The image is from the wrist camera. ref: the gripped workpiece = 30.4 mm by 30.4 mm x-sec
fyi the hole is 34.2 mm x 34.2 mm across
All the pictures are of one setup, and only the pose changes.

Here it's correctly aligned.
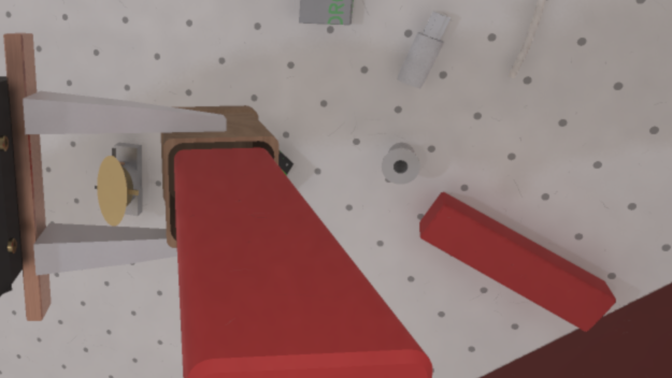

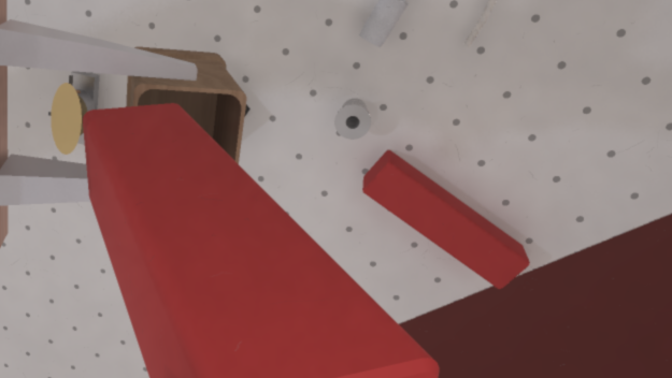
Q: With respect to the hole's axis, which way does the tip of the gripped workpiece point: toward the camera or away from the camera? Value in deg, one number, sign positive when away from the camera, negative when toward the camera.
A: -2
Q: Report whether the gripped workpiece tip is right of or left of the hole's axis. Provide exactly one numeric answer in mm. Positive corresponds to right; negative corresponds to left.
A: -17.1
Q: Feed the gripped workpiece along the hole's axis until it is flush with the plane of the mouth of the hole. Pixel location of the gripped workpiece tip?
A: (134, 138)
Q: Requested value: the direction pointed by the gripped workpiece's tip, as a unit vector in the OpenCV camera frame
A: [-0.30, -0.40, 0.87]

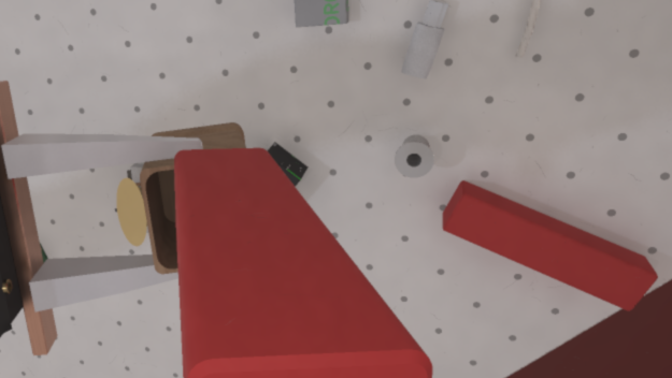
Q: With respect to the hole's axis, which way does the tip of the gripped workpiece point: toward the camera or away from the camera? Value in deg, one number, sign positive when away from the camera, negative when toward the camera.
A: -1
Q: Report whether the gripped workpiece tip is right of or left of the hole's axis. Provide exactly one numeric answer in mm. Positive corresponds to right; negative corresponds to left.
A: 7.0
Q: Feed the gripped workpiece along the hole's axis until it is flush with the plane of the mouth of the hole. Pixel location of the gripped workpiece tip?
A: (221, 193)
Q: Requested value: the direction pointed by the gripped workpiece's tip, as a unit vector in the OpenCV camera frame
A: [-0.07, -0.28, 0.96]

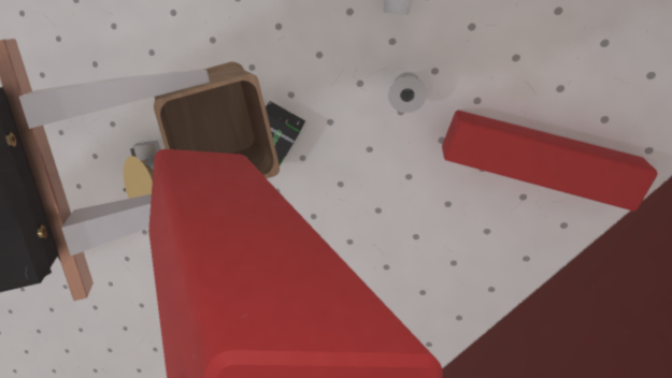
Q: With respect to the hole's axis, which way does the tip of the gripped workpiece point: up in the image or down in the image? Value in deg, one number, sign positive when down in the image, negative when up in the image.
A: -1
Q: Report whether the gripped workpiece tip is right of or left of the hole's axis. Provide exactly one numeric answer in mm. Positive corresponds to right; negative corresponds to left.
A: -7.8
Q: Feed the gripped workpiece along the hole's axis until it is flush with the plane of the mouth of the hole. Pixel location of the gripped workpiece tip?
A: (195, 183)
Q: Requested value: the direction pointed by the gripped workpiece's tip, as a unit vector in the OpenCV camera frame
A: [-0.13, -0.27, 0.95]
